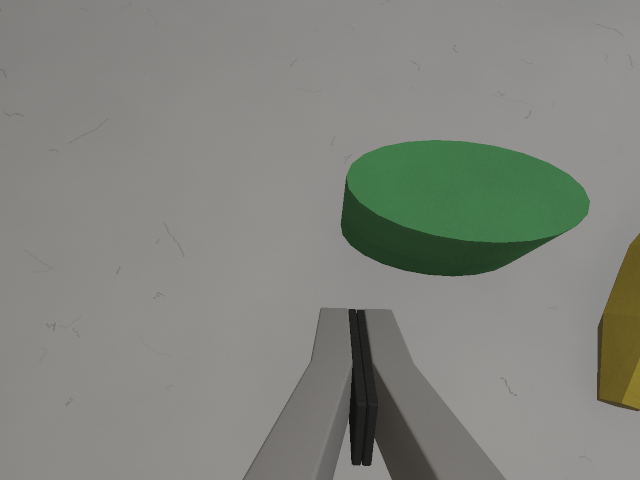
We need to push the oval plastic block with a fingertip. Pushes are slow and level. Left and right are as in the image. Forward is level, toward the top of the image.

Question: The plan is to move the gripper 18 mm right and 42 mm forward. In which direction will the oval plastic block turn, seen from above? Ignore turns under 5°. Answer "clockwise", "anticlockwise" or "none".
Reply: clockwise

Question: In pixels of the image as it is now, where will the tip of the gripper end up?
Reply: [398, 223]

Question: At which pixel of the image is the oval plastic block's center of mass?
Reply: [444, 214]

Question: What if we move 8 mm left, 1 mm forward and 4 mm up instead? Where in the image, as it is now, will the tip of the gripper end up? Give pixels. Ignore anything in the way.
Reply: [329, 331]
